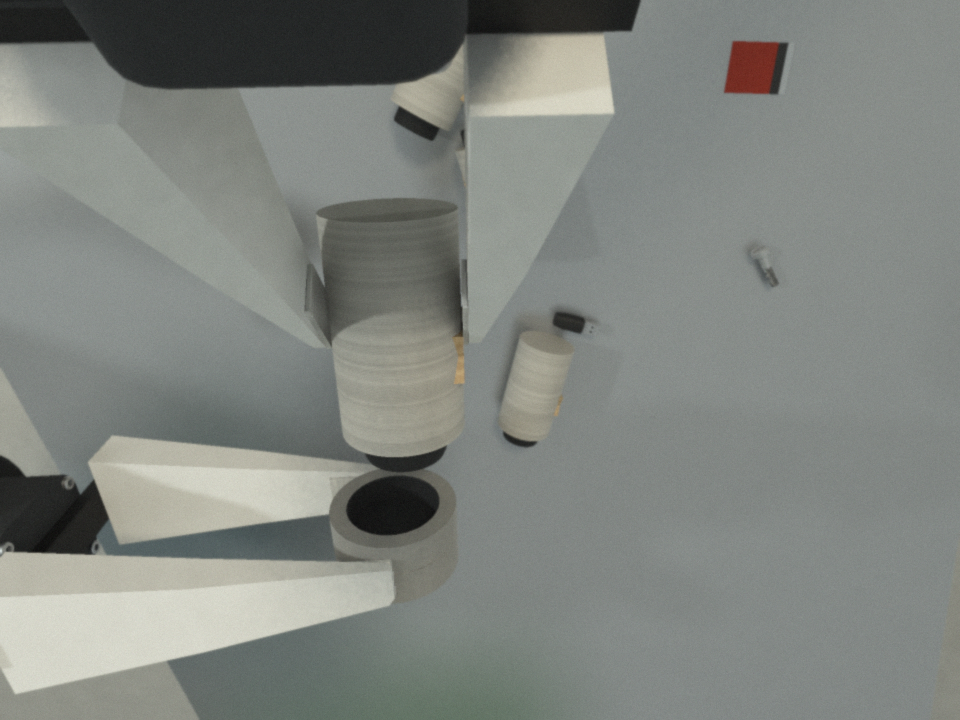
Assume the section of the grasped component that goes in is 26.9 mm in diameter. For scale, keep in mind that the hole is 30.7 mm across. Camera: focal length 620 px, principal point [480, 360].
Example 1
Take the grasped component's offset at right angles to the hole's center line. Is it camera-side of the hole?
No.

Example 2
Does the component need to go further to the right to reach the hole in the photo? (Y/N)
N

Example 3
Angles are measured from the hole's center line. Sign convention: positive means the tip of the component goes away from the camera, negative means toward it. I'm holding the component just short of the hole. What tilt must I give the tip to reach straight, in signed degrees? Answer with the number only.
3
